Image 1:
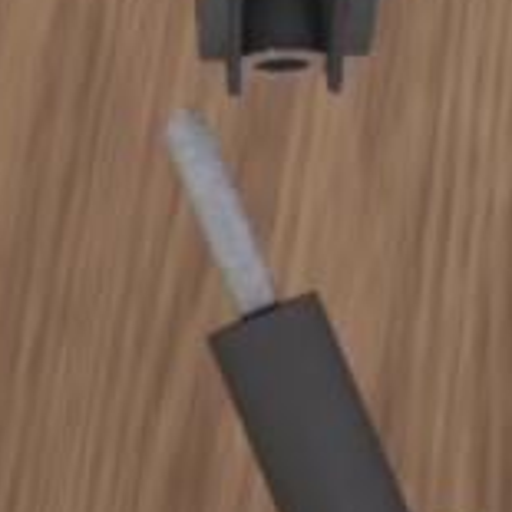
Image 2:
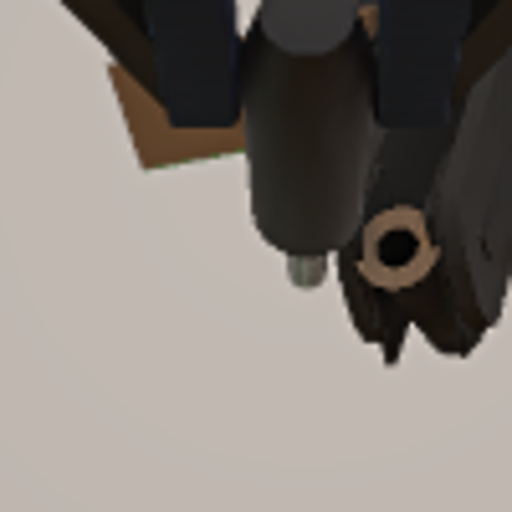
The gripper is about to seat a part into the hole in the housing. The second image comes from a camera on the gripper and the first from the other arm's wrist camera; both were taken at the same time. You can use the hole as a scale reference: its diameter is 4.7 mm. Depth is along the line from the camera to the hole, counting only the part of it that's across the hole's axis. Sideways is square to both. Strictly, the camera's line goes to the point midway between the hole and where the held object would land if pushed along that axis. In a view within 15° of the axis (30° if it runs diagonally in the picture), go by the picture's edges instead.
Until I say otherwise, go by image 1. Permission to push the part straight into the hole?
Not yet. Tilt the part's tail end 20 deg to the left and 7 deg nearer to the camera, pivoting on its tip. Shift the part 8.8 mm to the right and 2.4 mm nearer to the camera. Then slide it straight in.
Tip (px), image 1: [178, 113]
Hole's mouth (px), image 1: [281, 64]
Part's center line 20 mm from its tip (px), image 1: [270, 336]
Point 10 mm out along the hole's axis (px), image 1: [287, 184]
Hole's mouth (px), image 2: [397, 247]
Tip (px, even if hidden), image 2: [307, 272]
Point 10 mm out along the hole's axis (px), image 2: [365, 204]
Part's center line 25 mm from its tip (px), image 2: [307, 174]
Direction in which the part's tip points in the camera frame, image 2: [0.00, 0.41, 0.91]
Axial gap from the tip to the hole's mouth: 3.2 mm
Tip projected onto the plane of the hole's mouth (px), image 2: [318, 285]
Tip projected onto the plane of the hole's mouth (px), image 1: [177, 75]
